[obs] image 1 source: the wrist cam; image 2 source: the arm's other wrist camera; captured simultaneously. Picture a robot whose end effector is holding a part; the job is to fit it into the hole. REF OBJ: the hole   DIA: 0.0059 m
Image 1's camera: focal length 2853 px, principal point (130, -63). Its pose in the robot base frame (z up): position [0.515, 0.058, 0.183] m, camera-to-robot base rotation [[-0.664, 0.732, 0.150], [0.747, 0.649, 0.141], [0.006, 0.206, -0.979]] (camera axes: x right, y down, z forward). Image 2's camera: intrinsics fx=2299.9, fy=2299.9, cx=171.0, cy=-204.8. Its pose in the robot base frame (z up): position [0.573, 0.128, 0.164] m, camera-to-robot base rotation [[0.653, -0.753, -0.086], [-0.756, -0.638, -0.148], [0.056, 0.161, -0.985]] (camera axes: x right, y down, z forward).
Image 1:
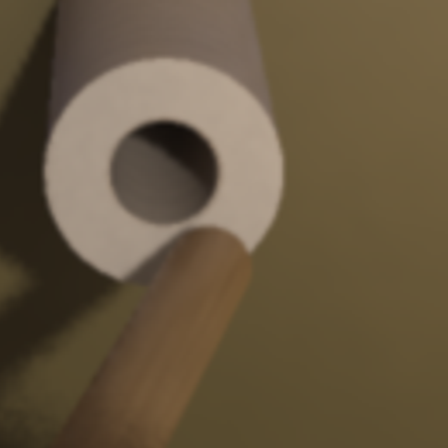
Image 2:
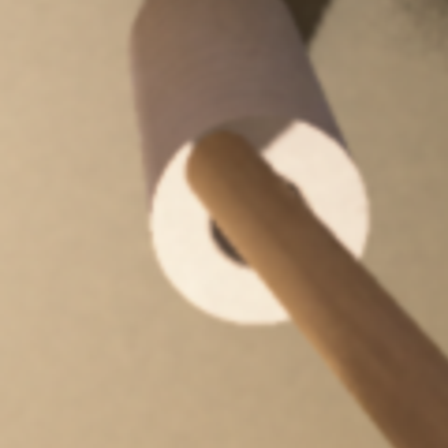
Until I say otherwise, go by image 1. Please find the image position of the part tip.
(210, 265)

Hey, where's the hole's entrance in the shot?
(164, 174)

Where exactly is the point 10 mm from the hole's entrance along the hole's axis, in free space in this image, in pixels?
(167, 231)

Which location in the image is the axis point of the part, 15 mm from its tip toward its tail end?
(158, 359)

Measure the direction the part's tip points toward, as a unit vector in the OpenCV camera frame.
[0.19, -0.19, 0.96]

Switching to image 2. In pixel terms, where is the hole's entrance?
(260, 220)

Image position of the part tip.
(221, 168)

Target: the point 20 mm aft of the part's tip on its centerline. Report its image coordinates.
(335, 301)

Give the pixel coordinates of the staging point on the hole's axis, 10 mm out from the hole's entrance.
(277, 283)

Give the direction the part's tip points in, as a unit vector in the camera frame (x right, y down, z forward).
[-0.25, -0.17, 0.95]

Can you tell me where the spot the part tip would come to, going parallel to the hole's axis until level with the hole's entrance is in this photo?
(218, 152)

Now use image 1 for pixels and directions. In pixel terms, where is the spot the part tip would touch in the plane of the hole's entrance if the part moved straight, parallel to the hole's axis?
(209, 249)

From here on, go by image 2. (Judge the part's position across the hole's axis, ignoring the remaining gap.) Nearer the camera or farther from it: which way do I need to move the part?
Farther from it.

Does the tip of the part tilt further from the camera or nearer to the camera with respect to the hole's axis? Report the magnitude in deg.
4° nearer

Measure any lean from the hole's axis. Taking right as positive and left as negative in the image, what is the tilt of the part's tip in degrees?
-11°

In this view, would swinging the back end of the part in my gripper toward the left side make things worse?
No
